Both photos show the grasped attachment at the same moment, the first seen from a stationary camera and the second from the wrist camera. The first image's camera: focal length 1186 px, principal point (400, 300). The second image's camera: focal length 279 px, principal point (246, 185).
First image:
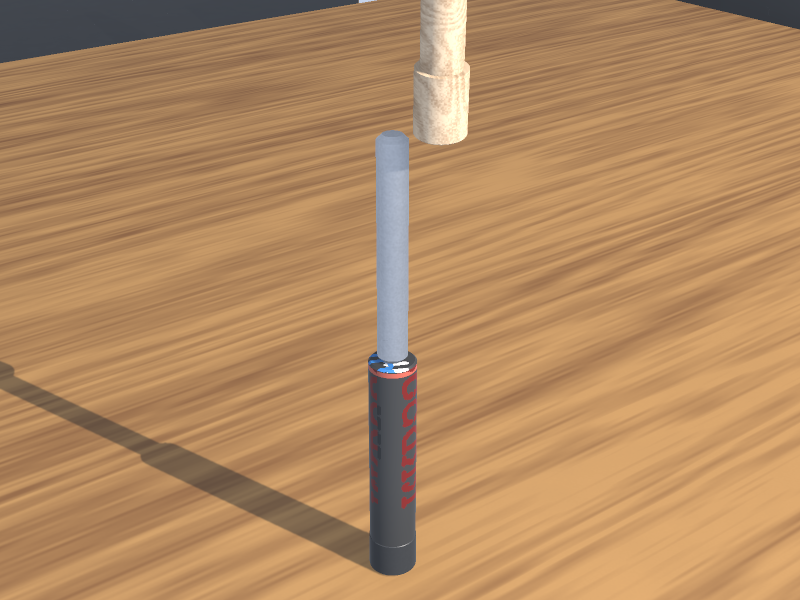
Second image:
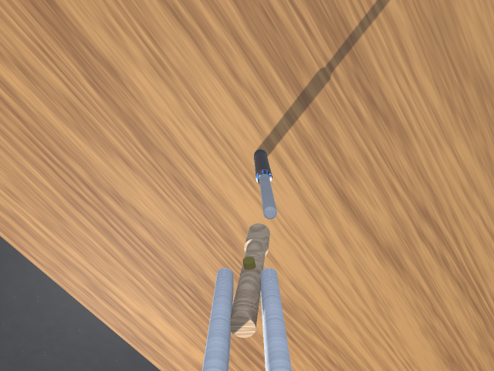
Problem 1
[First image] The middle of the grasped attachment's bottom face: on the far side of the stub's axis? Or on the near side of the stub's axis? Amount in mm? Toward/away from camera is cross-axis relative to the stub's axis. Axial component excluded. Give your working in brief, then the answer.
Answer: The first image: leading end at (440, 133), stub at (392, 133)
The second image: leading end at (259, 232), stub at (270, 214)
Let g be the gap along the axis, d the offset away from the first image's camera, and s the offset to the right in the first image
s ≈ 12.1 mm
In the first image it looks 0.1 mm out along the axis: 0.95 g + 0.32 d - 0.01 s = 0.1
In the second image it looks -8.9 mm across the axis (right is positive): 0.97 d - 0.22 s = -8.9
Solving: g = 2.4 mm, d = -6.4 mm
Answer: Near side, 6.4 mm
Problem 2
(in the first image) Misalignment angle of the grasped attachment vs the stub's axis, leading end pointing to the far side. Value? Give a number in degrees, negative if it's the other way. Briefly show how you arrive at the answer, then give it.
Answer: If it were straight, the grasped attachment would be seen about 71° from end-on
It's seen about 64° from end-on
Its back end leans 71 - 64 = 7° to the near side, so its leading end points to the far side
Answer: 7
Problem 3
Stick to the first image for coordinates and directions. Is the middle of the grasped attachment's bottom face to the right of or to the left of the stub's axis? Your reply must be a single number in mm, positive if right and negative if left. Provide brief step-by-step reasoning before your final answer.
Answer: Leading end at (440, 133), stub at (392, 133)
Gap along the axis ≈ 2.4 mm
Pushed straight on, it lands at (439, 142)
Its miss has a component of 47.6 px right
Scale that way ≈ 3.93 px/mm
Offset = 47.6 / 3.93 = 12.1 mm
Answer: 12.1
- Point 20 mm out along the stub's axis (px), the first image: (392, 56)
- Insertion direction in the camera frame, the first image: [0.00, 0.89, 0.45]
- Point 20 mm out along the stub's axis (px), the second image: (273, 230)
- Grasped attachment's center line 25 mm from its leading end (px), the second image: (254, 256)
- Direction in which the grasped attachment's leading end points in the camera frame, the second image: [0.13, -0.36, 0.92]
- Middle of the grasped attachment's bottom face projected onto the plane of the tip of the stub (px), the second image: (258, 230)
